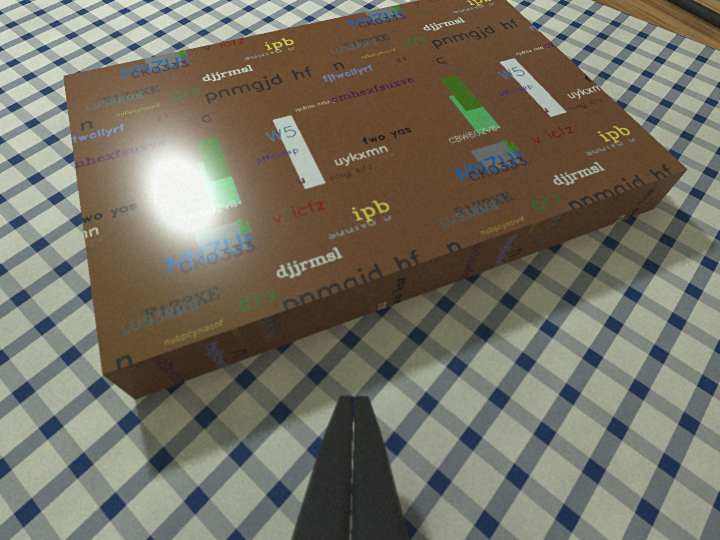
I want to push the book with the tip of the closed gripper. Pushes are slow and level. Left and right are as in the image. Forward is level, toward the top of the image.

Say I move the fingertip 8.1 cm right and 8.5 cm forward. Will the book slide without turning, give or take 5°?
No.

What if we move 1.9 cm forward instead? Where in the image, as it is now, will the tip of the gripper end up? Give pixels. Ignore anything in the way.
[354, 350]

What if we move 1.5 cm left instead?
[294, 419]

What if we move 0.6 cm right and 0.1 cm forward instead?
[376, 415]

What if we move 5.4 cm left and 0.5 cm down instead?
[152, 424]

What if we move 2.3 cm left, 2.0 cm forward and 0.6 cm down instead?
[276, 355]
